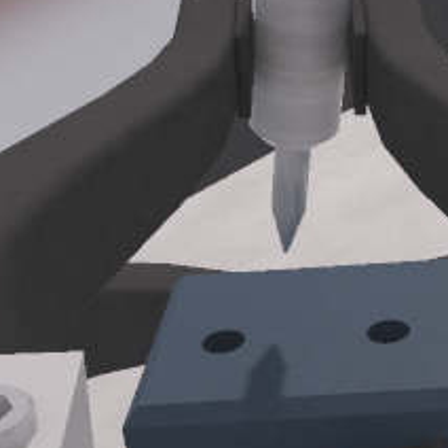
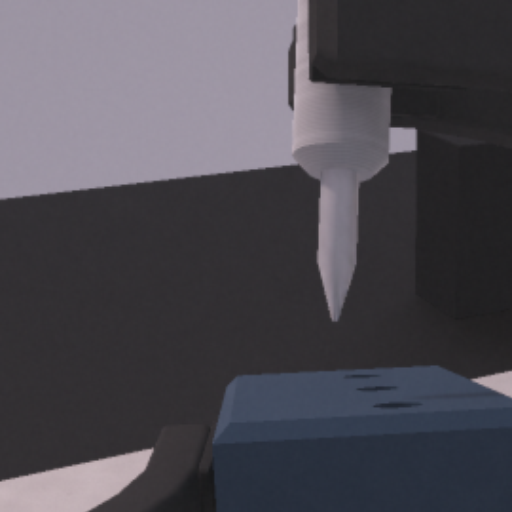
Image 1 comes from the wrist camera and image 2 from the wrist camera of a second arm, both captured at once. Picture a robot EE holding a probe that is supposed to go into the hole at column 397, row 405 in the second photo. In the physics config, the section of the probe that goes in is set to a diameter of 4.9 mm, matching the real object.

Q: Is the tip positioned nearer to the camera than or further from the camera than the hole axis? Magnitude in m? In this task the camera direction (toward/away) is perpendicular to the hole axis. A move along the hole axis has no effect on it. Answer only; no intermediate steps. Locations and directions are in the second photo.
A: 0.0087 m further
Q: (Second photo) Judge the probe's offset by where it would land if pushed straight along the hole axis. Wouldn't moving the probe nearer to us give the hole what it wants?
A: Yes
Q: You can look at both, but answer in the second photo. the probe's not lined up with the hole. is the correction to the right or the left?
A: to the right
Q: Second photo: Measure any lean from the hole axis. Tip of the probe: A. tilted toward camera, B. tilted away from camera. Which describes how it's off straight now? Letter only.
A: A
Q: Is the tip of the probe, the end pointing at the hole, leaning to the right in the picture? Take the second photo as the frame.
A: No
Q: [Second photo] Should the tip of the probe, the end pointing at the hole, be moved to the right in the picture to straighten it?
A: Yes
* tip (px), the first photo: (285, 251)
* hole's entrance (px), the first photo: (223, 341)
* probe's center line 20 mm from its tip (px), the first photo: (294, 128)
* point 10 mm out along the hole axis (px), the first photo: (214, 279)
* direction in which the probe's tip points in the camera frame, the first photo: [-0.10, 0.89, 0.45]
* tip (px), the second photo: (334, 320)
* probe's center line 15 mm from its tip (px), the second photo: (339, 203)
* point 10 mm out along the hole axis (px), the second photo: (394, 322)
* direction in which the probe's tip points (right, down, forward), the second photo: [-0.03, 1.00, -0.04]
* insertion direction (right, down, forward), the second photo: [0.04, 0.99, 0.15]
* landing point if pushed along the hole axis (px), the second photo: (338, 400)
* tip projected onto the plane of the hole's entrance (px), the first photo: (293, 313)
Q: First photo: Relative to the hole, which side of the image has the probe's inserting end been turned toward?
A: Left
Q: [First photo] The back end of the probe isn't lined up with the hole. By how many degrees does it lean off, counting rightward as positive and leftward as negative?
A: +9°
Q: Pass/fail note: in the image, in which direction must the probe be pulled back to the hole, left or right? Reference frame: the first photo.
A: Left
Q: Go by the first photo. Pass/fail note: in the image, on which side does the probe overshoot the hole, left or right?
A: Right
